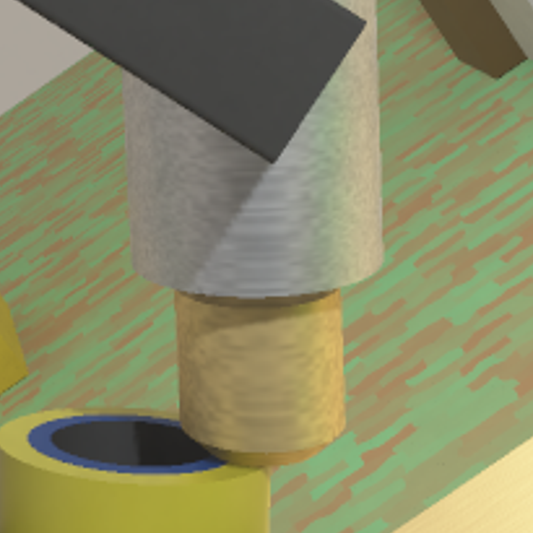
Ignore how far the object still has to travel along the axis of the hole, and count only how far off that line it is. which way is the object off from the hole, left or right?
right
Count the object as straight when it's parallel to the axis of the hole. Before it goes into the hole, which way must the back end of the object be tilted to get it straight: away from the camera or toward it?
The back end must be tilted 7° away from the camera.
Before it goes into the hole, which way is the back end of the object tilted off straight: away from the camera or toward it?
The back end is tilted 7° toward the camera.
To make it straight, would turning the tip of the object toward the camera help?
Yes
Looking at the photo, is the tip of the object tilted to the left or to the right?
To the right.
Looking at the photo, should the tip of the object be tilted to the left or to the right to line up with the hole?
To the left.
